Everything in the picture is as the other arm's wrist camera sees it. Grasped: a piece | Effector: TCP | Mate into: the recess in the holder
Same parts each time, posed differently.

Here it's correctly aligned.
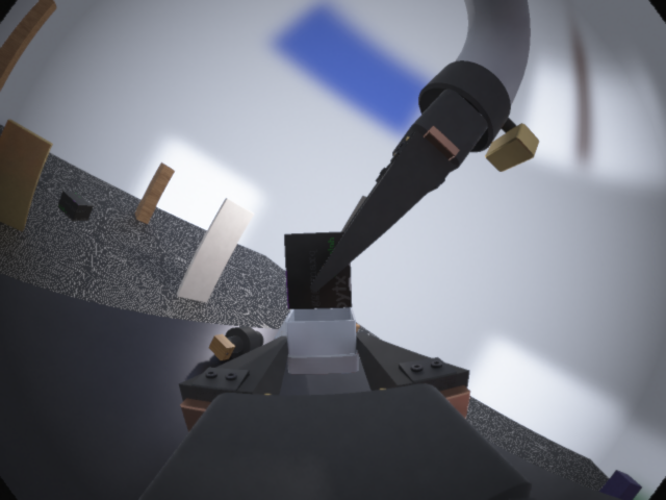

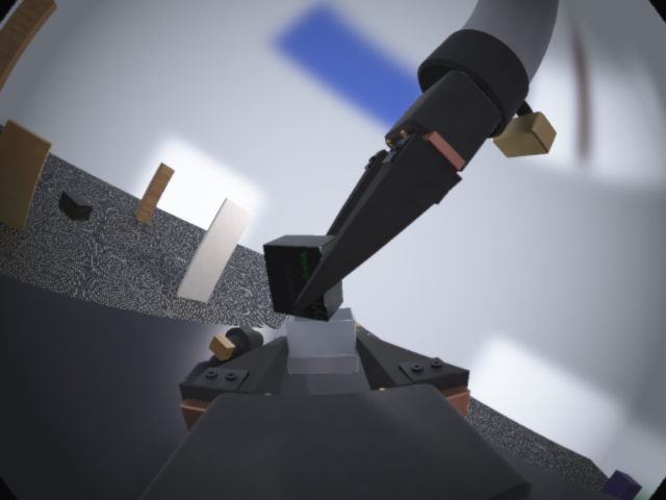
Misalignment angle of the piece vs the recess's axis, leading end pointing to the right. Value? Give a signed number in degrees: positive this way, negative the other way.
3
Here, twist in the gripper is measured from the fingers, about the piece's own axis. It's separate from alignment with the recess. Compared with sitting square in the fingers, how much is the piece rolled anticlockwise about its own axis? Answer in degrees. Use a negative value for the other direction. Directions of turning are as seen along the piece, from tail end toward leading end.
-24
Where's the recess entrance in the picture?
(321, 314)
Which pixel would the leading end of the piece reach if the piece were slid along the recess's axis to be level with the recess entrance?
(309, 314)
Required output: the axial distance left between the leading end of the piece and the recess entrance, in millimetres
5.0 mm

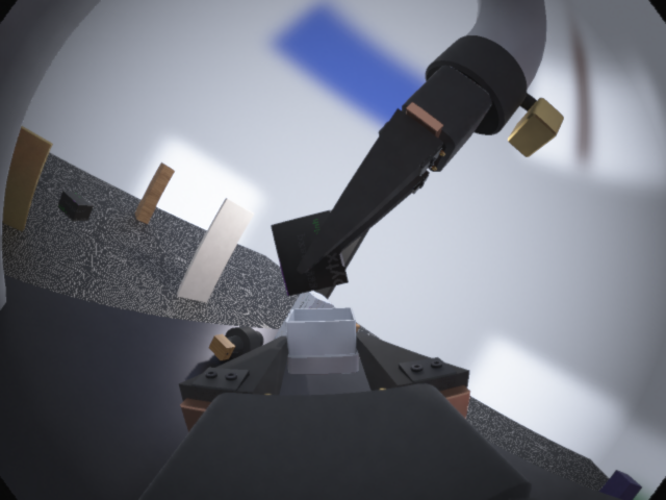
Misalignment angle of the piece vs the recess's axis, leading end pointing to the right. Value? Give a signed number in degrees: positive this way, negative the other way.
11
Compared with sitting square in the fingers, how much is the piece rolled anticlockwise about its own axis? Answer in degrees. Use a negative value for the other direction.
13
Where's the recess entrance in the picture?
(321, 314)
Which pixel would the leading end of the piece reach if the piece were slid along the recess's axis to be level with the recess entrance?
(320, 312)
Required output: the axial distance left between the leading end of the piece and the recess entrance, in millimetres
19.3 mm

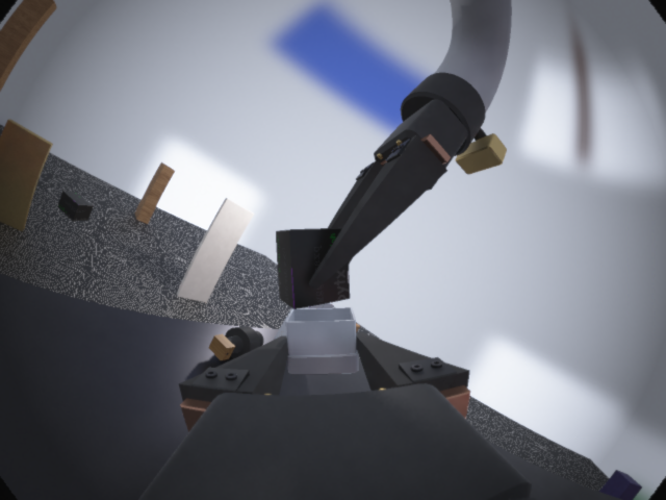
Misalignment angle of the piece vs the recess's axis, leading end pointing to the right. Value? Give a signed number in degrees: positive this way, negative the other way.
0
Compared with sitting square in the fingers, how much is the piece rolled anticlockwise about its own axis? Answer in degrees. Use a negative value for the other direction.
16
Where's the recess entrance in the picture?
(321, 314)
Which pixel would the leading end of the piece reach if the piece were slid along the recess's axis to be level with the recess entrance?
(315, 314)
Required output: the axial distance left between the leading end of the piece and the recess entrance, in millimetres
10.7 mm

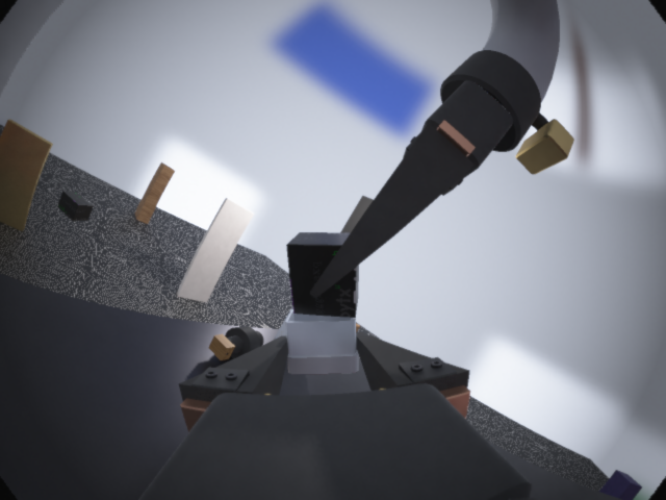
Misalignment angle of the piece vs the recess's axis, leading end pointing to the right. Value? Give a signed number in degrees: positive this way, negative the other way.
0
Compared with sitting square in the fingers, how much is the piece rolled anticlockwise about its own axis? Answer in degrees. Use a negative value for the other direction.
0
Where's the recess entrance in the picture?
(321, 314)
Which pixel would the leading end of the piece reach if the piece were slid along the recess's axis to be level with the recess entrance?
(328, 313)
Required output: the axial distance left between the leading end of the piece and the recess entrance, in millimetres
6.2 mm

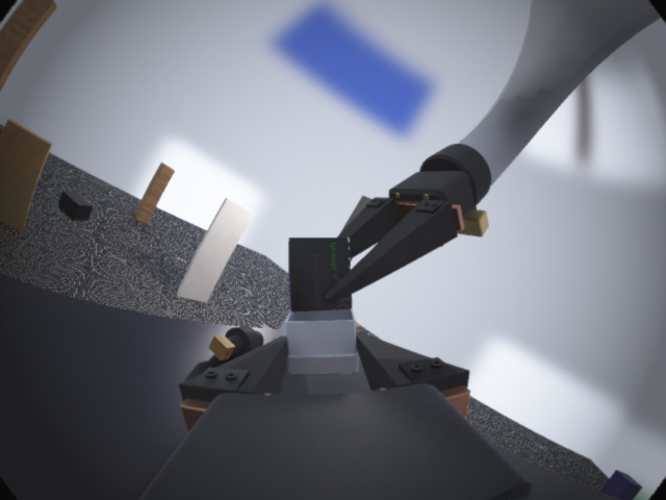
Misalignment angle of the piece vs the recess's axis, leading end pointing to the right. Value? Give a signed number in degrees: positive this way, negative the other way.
-1
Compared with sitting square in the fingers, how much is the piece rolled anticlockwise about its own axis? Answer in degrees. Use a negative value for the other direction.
-21
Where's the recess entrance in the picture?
(321, 314)
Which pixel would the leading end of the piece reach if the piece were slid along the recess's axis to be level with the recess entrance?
(319, 313)
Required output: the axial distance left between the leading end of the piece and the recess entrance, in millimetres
3.2 mm

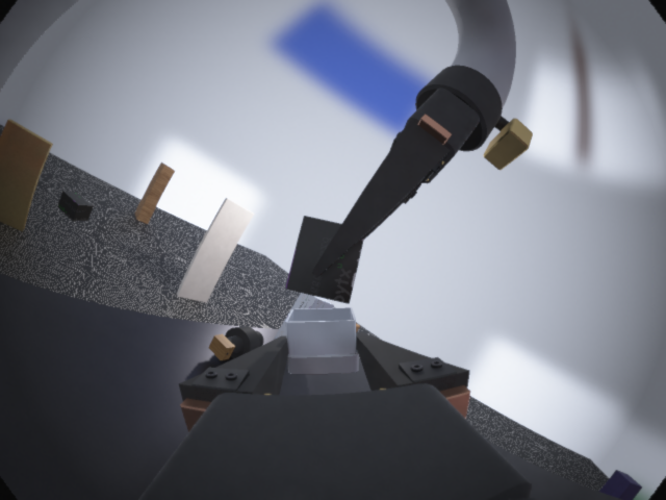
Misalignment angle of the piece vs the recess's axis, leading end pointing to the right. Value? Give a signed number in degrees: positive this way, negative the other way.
-16
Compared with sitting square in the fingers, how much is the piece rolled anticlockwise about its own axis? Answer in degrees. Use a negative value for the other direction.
1
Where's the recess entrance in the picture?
(321, 314)
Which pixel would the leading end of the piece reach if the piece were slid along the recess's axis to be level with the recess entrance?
(319, 315)
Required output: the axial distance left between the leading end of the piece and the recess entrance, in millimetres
14.3 mm

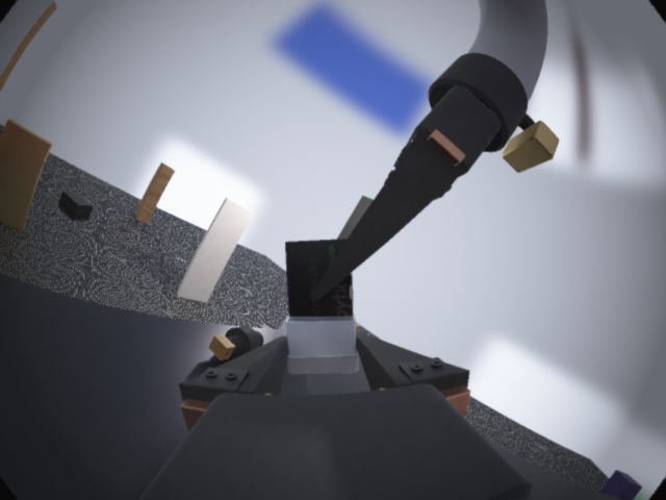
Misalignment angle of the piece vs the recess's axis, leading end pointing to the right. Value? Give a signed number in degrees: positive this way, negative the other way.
0
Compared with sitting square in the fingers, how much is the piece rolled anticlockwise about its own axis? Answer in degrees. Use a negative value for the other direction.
0
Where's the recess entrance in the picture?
(321, 314)
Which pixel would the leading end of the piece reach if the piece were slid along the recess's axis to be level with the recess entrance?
(323, 315)
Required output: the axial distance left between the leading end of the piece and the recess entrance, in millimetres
2.6 mm
